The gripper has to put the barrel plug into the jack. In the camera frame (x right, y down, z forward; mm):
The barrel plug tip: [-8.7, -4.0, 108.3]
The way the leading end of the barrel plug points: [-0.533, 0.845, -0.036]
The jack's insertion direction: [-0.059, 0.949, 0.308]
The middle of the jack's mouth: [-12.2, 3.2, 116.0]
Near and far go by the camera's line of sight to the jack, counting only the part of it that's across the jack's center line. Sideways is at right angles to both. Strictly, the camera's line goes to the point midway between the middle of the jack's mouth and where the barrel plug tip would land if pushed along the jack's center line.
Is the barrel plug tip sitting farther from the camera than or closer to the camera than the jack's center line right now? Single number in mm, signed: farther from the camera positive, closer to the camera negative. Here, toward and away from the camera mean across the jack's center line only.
-5.3
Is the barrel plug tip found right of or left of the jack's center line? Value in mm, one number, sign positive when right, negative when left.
2.6
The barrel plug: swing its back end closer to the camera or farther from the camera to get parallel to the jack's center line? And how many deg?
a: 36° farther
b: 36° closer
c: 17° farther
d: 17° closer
d
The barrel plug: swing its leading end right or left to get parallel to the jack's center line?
right
